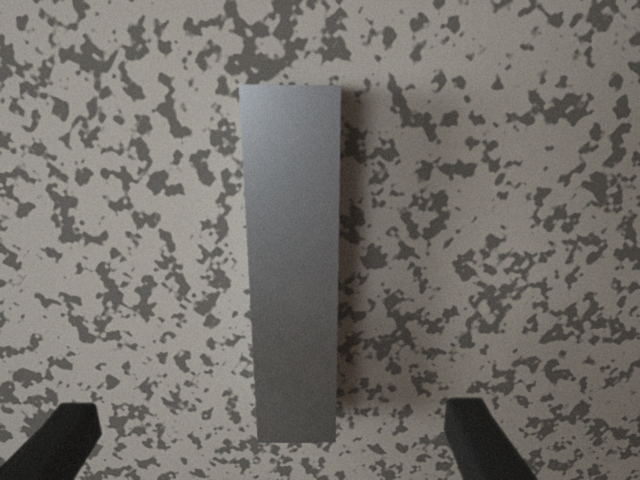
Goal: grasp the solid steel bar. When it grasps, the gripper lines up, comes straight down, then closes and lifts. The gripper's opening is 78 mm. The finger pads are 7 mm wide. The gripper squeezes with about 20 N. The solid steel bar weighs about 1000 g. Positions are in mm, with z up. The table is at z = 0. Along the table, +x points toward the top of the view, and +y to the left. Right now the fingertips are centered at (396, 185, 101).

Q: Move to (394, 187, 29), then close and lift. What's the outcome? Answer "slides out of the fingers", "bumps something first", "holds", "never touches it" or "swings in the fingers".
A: never touches it
